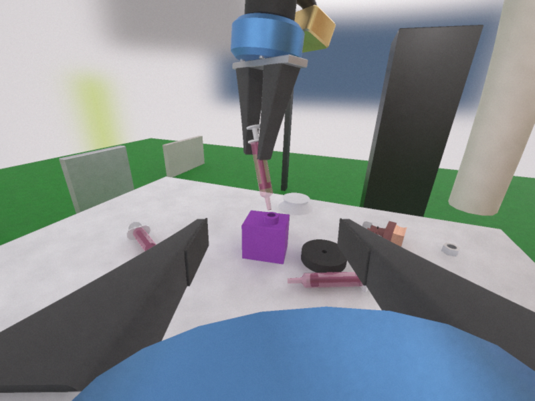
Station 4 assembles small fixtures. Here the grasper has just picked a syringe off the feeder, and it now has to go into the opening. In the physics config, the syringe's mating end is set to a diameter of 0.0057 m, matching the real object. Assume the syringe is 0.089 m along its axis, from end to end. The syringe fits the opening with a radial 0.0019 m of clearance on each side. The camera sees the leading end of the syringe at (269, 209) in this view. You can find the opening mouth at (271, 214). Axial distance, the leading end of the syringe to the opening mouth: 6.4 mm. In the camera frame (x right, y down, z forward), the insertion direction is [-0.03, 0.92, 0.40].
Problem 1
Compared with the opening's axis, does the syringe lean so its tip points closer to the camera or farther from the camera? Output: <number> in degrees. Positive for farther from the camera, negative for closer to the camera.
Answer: -18
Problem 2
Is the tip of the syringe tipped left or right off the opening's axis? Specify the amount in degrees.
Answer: right, 12°
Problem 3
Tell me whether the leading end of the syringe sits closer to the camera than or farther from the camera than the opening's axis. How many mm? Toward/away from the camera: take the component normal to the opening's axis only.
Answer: Unclear from this view: somewhere between 3 mm closer and 7 mm farther. I'd look again from closer, or from another side.
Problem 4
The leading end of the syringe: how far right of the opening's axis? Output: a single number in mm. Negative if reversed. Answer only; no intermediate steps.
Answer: -2
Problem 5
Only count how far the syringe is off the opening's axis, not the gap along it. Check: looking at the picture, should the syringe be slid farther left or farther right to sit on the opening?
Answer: Farther right
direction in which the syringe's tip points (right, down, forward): [0.18, 0.98, 0.10]
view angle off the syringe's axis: 82°
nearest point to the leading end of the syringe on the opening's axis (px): (271, 209)
